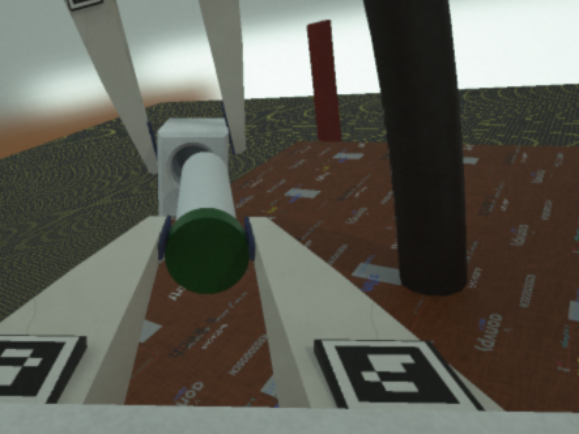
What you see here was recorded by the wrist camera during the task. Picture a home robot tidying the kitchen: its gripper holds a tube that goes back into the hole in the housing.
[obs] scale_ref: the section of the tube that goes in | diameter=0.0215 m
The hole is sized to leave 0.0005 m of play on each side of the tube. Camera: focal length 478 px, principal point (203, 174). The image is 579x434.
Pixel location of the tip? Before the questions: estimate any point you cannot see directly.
(204, 173)

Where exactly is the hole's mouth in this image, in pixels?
(193, 168)

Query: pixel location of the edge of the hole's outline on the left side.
(170, 168)

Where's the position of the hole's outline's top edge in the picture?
(192, 146)

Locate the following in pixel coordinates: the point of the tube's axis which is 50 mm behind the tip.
(205, 214)

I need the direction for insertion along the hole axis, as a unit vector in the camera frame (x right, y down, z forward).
[0.02, -0.22, 0.98]

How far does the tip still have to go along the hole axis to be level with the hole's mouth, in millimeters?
Can't tell exactly when looking along the axis: roughly 0 to 13 mm. A side view would help.

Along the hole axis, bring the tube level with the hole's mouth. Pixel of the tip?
(205, 169)

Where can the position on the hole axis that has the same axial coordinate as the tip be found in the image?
(192, 173)

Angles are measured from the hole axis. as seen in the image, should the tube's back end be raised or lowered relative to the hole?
it should be raised.

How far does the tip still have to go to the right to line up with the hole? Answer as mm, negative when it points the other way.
-6

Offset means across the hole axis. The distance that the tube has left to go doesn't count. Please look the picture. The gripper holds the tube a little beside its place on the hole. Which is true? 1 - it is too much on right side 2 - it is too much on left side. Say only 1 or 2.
1

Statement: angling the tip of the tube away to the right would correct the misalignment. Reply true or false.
true

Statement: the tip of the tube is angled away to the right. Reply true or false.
false

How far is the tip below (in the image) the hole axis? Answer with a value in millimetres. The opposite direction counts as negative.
0

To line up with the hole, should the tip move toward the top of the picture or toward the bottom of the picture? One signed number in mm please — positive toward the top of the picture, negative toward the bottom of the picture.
0

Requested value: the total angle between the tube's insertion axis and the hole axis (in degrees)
5°
